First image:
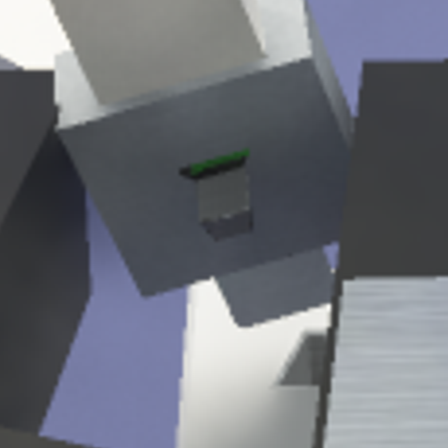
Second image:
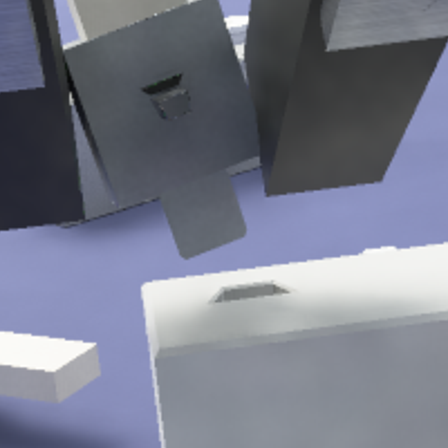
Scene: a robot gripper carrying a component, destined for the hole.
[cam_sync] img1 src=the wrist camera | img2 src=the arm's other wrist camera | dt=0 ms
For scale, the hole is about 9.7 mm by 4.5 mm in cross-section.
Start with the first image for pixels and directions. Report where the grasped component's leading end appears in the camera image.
[290, 299]
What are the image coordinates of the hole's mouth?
[343, 356]
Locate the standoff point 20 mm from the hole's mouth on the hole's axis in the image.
[328, 196]
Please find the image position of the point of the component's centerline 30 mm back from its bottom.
[164, 21]
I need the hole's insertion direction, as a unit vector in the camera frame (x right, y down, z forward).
[0.00, 0.71, 0.70]
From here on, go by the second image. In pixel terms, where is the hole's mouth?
[250, 290]
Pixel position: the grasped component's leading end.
[212, 246]
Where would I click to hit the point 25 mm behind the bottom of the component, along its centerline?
[138, 35]
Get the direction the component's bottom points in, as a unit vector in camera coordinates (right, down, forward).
[0.33, 0.91, 0.27]
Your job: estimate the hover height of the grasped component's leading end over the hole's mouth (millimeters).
5.3 mm
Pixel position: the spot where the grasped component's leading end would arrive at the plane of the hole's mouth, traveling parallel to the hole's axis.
[216, 290]
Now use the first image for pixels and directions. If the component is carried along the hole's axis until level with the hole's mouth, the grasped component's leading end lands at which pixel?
[295, 339]
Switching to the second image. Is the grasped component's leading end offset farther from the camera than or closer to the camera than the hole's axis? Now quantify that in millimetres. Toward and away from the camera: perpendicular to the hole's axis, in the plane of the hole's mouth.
farther, 1.3 mm
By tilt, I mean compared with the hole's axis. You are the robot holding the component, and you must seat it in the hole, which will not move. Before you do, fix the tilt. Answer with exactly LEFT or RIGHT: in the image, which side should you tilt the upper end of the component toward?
RIGHT
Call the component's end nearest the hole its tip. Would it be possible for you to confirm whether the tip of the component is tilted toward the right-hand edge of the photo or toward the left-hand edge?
It is tilted toward the right-hand edge.
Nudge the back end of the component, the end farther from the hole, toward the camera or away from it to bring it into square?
Toward the camera
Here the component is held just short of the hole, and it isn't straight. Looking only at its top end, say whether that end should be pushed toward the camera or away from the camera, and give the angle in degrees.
Toward the camera, 3°
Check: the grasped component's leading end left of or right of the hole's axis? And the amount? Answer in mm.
left, 3.8 mm
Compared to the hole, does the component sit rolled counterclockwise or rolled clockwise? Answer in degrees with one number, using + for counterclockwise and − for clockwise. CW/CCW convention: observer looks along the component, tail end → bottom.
9
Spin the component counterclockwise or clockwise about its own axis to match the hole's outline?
clockwise
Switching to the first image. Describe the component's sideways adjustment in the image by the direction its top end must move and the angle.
Right, 12°
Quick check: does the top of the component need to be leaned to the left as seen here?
No.
